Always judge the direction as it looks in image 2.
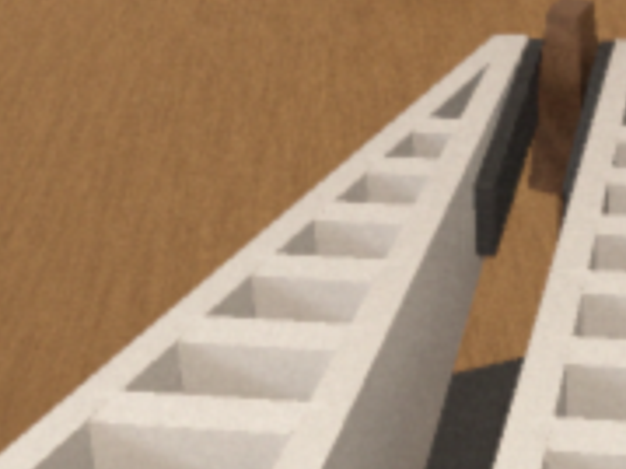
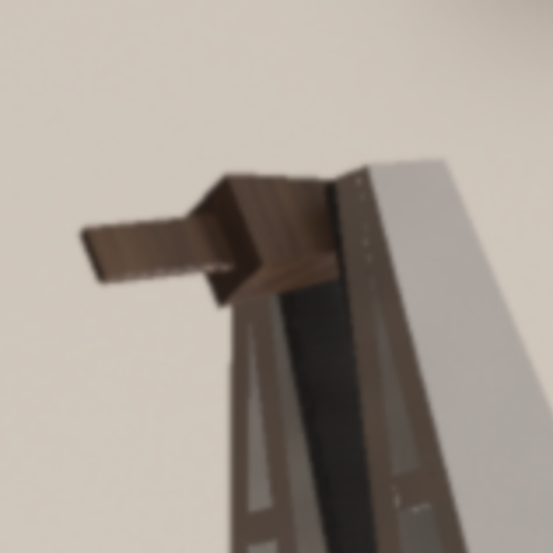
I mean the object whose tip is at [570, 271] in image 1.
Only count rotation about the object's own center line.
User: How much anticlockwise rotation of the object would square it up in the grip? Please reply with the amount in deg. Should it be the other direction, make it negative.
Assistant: -17
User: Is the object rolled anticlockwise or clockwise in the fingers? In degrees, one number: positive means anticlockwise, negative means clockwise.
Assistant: 17
